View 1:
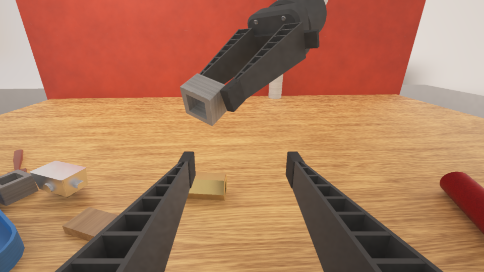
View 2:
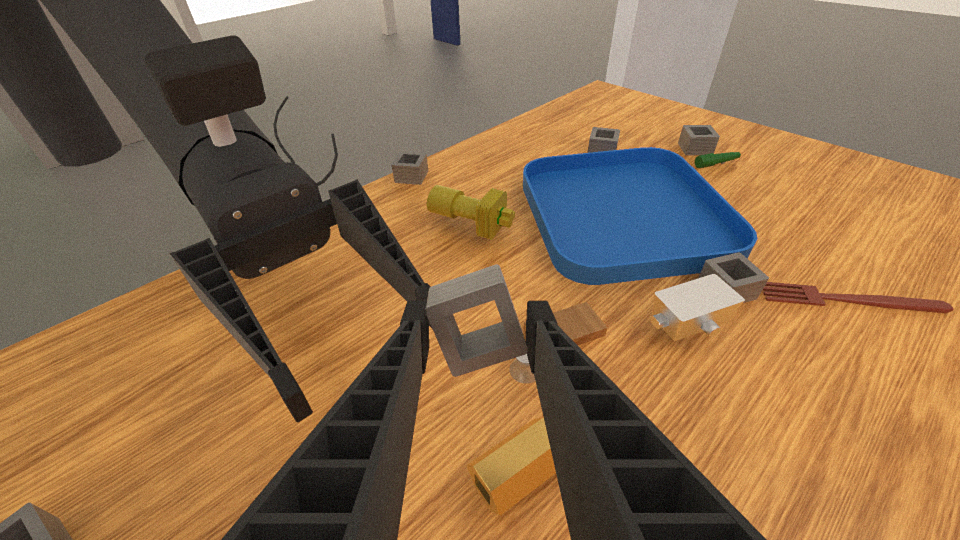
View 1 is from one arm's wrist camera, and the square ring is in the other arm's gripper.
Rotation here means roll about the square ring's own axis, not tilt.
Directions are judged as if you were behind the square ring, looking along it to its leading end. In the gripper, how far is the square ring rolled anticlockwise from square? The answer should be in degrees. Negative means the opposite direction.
20
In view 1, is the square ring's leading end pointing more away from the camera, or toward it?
toward
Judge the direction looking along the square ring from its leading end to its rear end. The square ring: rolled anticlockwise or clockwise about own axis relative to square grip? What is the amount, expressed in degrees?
20 degrees clockwise
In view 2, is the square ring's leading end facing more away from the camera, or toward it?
away
